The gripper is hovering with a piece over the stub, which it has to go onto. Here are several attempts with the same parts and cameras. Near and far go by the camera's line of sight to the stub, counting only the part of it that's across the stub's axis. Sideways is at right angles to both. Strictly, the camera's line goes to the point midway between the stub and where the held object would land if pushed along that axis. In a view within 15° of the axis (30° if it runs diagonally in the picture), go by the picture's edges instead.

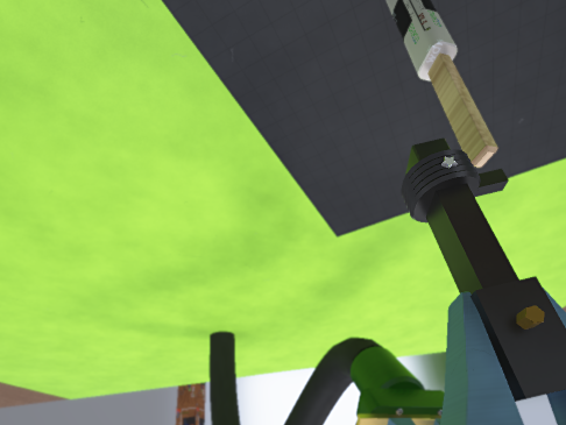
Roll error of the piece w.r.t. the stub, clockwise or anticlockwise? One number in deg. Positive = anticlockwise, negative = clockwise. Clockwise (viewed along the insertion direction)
21
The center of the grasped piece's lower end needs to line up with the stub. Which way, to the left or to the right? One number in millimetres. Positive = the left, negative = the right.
-17
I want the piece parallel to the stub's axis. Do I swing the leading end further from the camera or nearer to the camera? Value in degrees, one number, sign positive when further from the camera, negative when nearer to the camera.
5
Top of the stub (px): [484, 159]

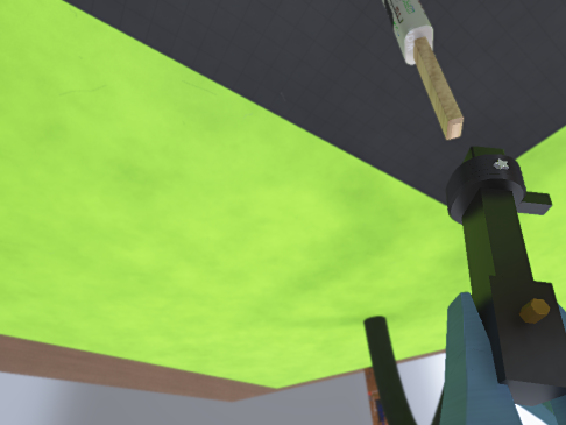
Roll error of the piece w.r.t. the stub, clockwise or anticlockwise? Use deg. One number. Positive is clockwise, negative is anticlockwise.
16
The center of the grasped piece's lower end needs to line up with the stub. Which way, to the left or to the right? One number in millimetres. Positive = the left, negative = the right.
2
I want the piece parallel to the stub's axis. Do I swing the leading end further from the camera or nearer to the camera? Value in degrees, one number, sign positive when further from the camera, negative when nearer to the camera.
-9
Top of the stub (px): [455, 131]

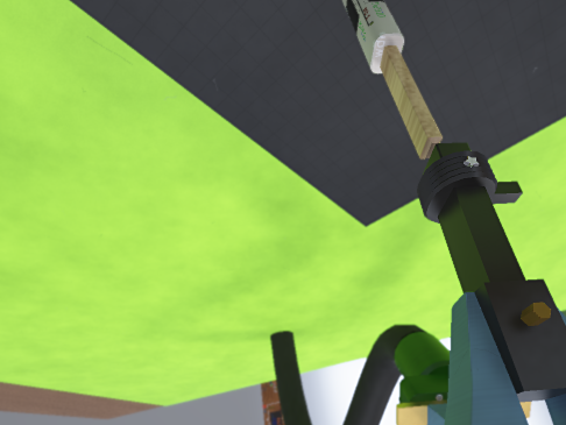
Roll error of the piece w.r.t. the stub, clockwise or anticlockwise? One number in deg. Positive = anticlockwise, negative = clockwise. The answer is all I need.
0
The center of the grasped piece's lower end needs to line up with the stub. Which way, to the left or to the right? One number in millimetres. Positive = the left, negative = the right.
2
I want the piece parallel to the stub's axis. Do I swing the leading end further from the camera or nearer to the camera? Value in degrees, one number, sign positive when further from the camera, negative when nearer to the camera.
-3
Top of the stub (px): [432, 150]

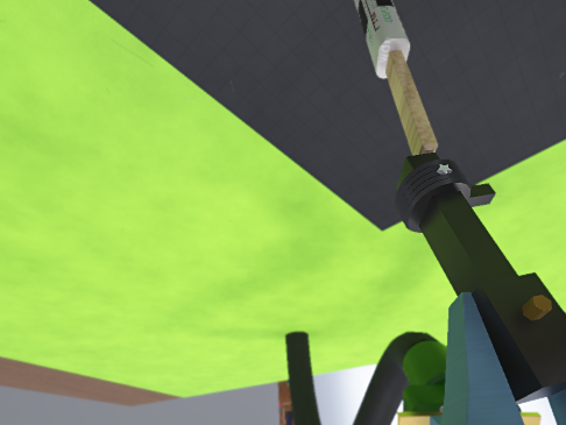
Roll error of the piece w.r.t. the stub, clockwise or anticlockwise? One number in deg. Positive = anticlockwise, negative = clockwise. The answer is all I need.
-2
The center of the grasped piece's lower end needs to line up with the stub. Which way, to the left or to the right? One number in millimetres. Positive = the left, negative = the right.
-5
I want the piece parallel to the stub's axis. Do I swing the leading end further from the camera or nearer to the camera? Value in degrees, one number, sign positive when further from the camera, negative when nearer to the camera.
0
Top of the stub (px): [427, 157]

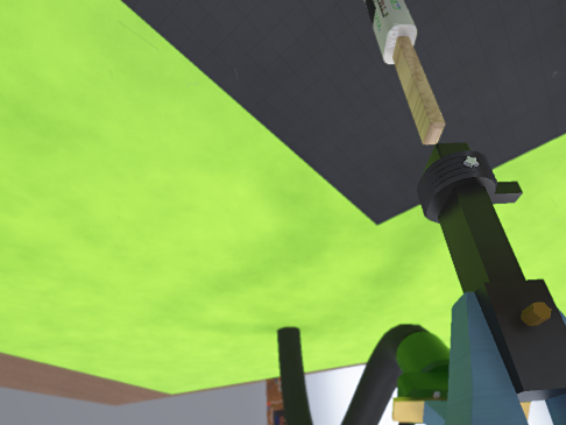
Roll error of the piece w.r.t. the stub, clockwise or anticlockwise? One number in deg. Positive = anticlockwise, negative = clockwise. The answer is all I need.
0
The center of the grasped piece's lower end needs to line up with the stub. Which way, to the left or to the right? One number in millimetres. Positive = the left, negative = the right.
0
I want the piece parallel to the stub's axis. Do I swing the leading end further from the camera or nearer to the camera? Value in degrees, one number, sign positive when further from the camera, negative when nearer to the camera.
0
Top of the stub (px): [434, 136]
